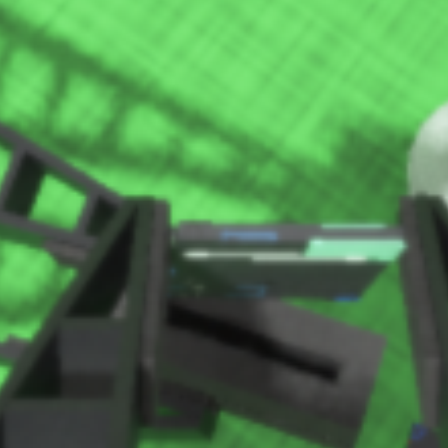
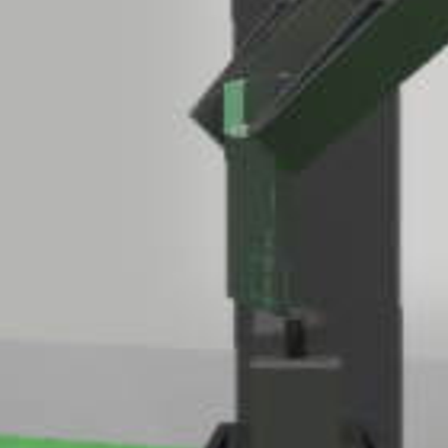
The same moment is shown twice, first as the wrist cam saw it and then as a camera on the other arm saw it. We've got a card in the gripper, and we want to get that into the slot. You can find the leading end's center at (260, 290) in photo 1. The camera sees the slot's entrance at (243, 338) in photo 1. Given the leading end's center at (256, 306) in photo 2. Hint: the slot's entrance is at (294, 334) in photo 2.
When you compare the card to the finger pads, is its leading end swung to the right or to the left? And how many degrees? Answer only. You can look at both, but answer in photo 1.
Left, 6 deg

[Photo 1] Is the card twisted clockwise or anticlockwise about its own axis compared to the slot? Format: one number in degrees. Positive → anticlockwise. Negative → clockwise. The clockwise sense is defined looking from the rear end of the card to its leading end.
+19

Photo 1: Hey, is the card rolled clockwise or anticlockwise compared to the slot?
Anticlockwise

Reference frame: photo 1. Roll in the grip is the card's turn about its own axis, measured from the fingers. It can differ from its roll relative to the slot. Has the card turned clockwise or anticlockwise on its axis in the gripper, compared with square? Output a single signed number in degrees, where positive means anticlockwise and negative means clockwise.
0

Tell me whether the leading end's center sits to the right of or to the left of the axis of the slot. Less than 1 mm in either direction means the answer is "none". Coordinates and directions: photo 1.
Right

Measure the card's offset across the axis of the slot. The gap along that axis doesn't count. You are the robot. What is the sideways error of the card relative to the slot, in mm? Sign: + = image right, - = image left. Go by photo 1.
+2.0 mm

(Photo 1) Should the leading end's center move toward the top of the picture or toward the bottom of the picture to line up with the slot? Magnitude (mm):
Down, 4.9 mm

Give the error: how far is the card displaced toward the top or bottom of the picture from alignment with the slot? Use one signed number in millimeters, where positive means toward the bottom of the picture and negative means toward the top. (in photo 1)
-4.9 mm

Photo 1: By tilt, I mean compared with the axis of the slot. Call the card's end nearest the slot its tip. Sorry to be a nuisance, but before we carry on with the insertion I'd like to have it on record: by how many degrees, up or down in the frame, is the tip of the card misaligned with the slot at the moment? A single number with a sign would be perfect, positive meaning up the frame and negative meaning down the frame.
+2°

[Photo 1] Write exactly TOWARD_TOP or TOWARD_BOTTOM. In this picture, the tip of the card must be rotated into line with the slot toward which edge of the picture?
TOWARD_BOTTOM

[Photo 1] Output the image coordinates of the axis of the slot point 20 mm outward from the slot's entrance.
(242, 303)

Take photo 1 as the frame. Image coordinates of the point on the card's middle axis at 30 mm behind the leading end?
(289, 236)

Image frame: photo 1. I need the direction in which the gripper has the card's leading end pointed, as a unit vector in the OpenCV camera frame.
[-0.10, 0.44, 0.89]

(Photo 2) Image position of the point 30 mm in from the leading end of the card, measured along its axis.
(255, 93)

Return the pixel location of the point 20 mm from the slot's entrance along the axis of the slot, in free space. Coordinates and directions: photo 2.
(294, 194)

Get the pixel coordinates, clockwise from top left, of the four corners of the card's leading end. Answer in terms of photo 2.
(225, 297), (239, 297), (291, 316), (276, 317)

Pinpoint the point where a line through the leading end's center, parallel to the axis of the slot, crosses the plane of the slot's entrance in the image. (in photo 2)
(256, 334)

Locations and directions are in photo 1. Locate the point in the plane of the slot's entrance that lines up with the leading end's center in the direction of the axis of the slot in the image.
(260, 297)
